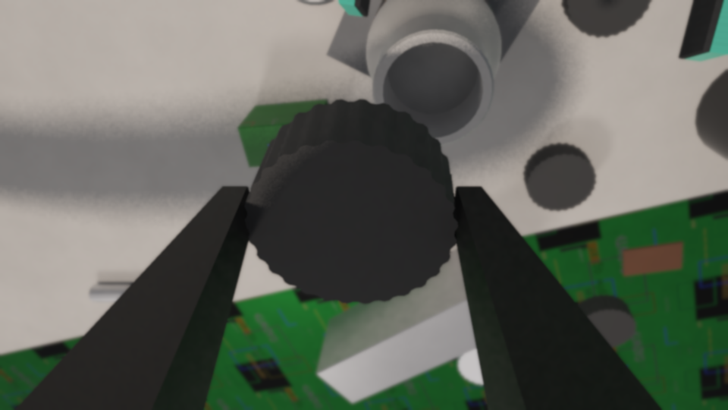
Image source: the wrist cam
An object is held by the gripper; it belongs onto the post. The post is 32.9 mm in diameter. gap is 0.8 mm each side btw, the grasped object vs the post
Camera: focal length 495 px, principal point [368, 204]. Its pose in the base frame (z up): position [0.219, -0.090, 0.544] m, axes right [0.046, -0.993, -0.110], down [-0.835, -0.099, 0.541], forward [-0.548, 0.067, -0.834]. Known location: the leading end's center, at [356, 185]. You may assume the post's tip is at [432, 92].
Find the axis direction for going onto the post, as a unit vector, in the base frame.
[0.00, 0.00, -1.00]

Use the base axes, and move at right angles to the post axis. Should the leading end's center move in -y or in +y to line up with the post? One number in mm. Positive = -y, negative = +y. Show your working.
Move right ≈ 14.5 mm, along [-0.05, -1.00, 0.00]
Move away from the camera ≈ -6.0 mm, along [-1.00, 0.05, 0.00]
y: 14.5 × -1.0 + -6.0 × 0.05 = -14.8 mm
Final answer: 14.8

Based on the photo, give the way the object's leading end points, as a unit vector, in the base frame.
[0.08, 0.05, -1.00]

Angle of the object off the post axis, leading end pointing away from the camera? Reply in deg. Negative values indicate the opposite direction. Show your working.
If it were straight, the object would be seen about 32° from end-on
It's seen about 36° from end-on
Its rear end leans 36 - 32 = 4° away from the camera, so its leading end points toward the camera
Final answer: -4

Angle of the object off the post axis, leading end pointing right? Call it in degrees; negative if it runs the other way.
-3

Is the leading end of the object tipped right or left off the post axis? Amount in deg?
left, 3 degrees

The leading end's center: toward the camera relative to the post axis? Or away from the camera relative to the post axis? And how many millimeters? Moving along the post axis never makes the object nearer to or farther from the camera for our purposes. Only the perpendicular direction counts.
away, 6.0 mm

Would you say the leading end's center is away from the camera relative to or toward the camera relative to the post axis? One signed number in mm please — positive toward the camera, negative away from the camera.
-6.0
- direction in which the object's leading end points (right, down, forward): [0.06, -0.61, 0.79]

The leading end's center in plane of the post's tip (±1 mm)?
no
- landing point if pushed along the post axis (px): [376, 106]
